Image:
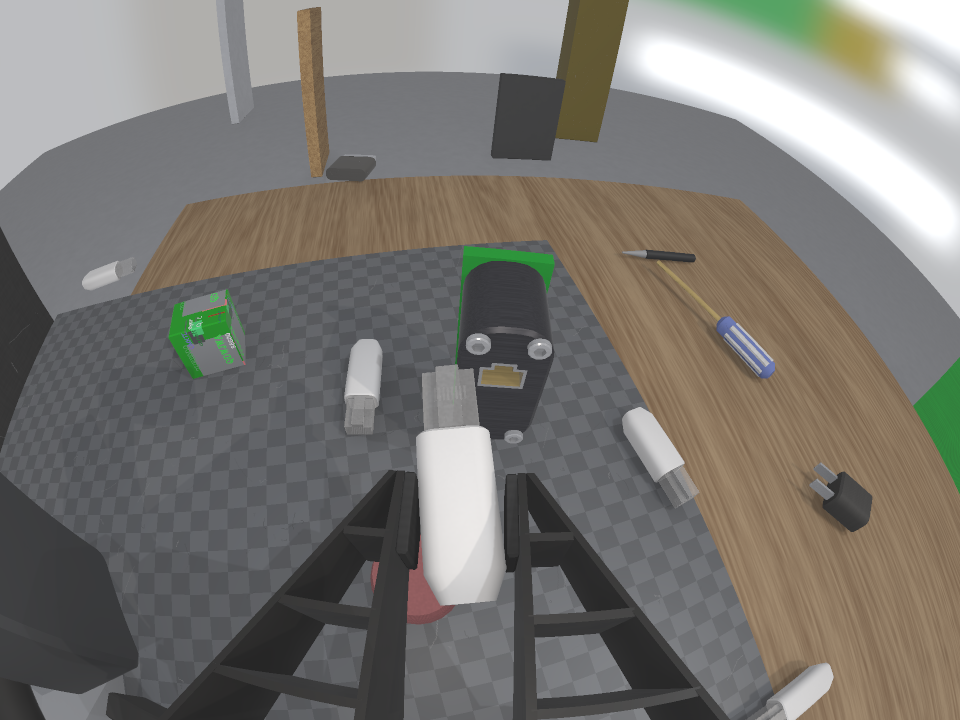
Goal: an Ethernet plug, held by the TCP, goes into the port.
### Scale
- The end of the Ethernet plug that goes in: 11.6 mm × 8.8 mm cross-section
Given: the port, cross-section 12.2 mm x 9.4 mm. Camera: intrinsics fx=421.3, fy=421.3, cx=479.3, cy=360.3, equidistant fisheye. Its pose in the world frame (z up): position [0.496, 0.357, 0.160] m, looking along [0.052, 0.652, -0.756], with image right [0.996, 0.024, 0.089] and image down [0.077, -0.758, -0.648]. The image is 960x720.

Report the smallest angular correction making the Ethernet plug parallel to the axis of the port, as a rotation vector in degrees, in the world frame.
[-7, 0, -8]
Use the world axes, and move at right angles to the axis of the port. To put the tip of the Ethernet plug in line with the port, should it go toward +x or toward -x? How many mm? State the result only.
+x, 15.5 mm
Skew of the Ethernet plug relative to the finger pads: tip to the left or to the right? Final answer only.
Left
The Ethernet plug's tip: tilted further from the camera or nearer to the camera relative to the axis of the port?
Nearer
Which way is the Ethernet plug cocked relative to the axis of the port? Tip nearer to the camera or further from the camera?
Nearer
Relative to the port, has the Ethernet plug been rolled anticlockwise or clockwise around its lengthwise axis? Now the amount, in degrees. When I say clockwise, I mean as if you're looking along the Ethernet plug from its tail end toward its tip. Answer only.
Anticlockwise, 6 degrees
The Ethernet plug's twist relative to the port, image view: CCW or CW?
CCW
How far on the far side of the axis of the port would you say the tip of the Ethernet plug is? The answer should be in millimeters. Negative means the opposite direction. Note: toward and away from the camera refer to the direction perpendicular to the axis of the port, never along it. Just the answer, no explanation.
-23.4
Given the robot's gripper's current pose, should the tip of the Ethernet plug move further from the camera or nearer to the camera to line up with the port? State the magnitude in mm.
Further, 23.4 mm
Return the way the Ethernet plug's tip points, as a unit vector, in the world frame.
[-0.14, 0.98, 0.11]
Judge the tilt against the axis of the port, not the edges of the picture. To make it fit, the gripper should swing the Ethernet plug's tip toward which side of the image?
Right
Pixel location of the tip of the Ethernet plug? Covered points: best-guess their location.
(448, 377)
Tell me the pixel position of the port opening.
(501, 378)
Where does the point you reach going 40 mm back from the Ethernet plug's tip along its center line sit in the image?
(463, 554)
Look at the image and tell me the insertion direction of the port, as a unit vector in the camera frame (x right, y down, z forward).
[0.02, -0.76, 0.65]
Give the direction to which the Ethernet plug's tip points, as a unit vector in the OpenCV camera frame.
[-0.10, -0.83, 0.55]
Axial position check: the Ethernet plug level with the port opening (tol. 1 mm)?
No
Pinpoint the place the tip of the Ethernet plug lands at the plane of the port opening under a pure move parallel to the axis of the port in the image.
(453, 320)
